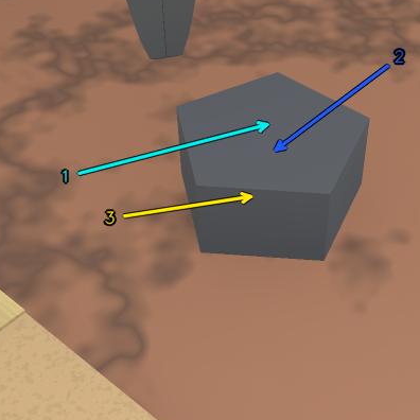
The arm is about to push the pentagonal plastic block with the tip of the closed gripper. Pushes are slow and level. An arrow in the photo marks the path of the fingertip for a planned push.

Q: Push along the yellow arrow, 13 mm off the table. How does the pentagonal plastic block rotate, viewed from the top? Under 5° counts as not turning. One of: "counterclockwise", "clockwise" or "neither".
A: counterclockwise
